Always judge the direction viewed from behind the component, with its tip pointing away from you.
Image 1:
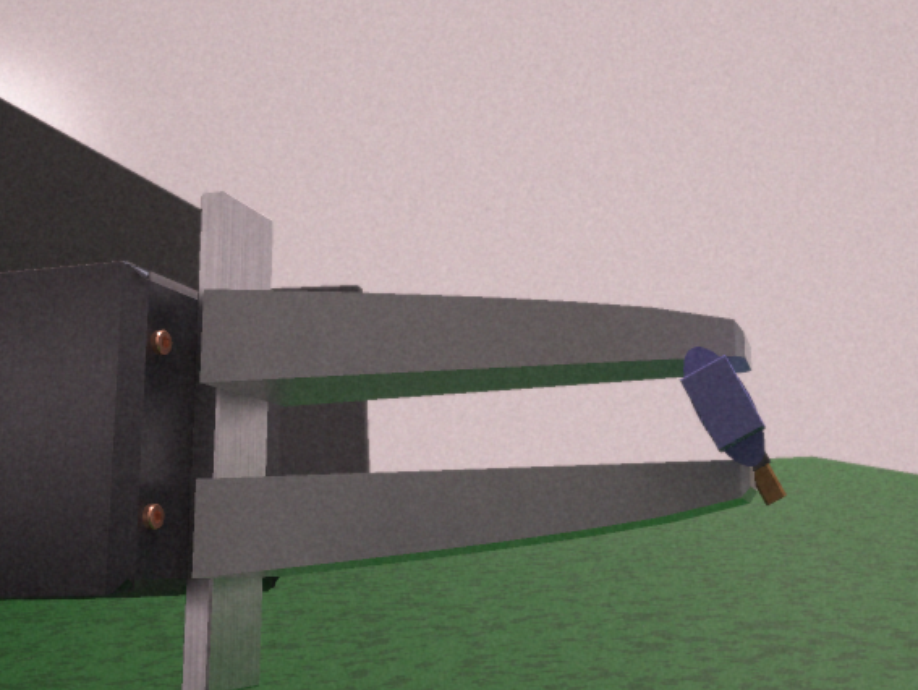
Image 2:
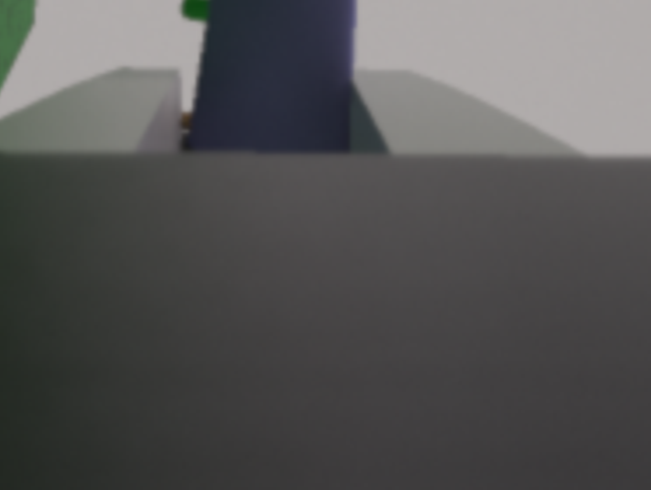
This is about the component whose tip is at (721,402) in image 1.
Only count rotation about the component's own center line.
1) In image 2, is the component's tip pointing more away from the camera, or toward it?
Away

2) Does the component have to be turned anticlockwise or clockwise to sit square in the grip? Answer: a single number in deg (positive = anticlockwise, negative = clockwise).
27
